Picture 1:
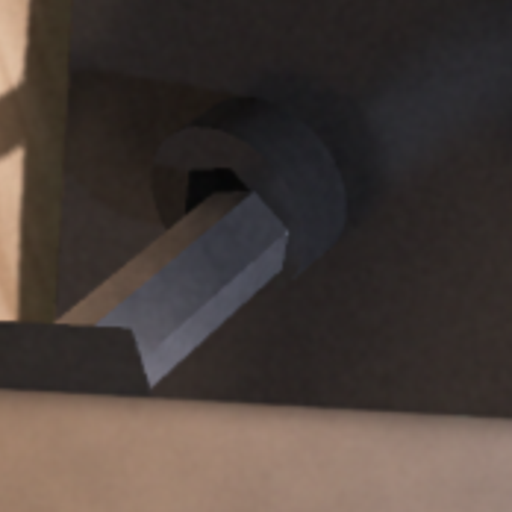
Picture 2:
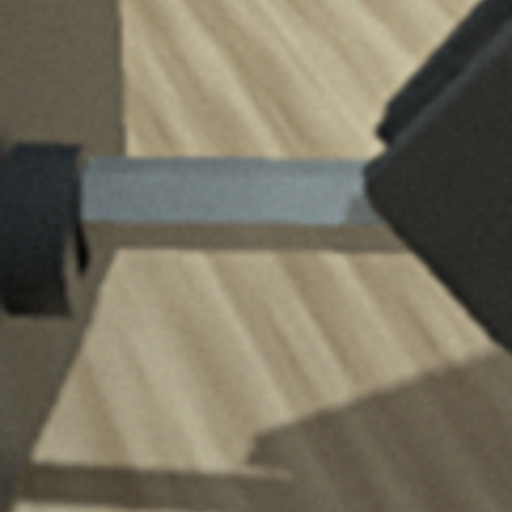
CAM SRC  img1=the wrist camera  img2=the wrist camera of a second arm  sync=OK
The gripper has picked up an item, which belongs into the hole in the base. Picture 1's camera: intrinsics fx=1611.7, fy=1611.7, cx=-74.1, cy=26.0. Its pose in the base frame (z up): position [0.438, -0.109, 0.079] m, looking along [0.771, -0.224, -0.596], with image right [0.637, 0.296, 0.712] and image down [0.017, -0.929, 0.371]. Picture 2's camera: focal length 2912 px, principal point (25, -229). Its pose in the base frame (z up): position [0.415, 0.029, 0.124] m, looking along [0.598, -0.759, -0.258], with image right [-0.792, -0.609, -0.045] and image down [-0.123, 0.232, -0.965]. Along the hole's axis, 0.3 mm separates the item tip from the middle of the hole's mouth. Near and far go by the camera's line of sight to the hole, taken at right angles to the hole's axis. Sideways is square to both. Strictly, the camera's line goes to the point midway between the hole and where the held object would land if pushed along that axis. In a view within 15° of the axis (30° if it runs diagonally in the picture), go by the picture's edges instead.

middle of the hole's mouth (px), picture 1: (225, 211)
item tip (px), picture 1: (251, 227)
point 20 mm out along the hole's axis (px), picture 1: (52, 342)
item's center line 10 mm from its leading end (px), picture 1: (174, 293)
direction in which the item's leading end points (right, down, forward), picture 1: [0.67, -0.39, 0.63]
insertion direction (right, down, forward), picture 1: [0.70, -0.38, 0.60]
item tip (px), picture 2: (85, 202)
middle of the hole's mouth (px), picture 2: (83, 232)
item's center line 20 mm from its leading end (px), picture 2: (335, 205)
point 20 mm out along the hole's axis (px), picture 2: (332, 244)
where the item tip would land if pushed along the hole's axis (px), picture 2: (82, 202)
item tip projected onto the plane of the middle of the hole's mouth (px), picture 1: (253, 226)

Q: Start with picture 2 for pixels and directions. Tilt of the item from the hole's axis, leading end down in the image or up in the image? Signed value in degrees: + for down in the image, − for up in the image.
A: 2.0

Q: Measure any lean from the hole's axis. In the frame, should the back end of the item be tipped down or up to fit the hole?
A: down

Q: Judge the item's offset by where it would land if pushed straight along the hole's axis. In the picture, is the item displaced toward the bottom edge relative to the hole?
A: No

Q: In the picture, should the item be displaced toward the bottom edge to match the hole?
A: Yes

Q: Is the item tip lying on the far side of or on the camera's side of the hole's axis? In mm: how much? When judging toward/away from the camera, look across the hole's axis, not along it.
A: camera's side, 1.1 mm

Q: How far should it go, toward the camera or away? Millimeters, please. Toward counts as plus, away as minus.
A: -1.1 mm

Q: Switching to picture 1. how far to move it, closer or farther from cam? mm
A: farther, 1.4 mm

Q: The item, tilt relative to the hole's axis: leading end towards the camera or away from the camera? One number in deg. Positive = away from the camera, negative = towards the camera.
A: 1.3

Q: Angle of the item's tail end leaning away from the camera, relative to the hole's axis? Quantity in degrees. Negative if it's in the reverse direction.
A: -1.3
